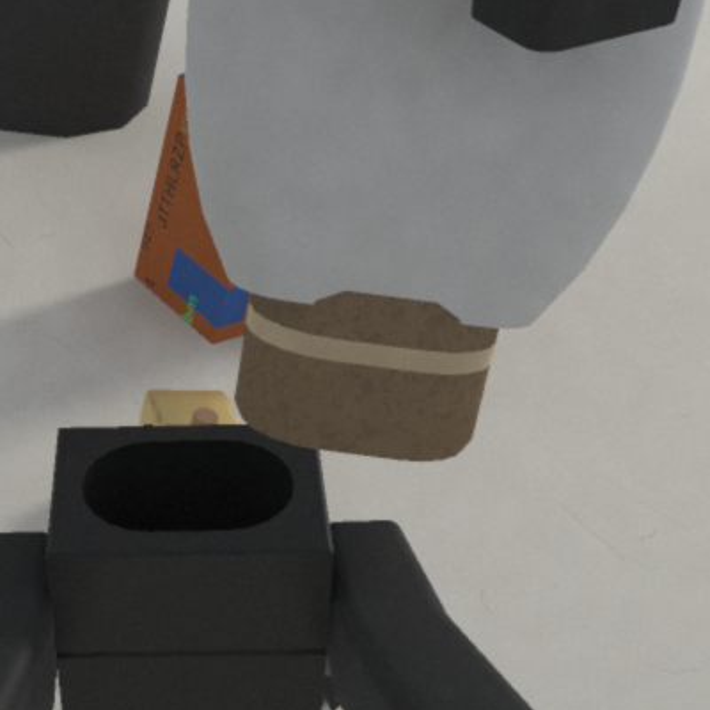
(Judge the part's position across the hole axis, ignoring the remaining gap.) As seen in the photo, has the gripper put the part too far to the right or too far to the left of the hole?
It has put it too far to the right.
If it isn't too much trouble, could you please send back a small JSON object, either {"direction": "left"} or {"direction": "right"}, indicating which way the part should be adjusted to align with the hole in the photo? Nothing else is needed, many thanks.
{"direction": "left"}
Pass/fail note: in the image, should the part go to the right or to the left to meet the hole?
To the left
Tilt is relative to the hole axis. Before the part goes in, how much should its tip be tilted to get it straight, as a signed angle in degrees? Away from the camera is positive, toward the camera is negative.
+16°
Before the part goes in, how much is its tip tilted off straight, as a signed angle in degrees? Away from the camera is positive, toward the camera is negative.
-16°
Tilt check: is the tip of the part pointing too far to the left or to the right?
left
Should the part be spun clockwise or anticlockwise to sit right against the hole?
anticlockwise
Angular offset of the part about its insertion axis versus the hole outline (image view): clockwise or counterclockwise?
clockwise
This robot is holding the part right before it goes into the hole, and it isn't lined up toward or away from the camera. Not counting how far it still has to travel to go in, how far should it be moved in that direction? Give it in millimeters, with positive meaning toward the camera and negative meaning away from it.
-8.4 mm
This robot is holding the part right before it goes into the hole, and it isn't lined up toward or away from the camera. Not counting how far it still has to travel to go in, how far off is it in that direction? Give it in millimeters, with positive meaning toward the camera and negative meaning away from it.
+8.4 mm
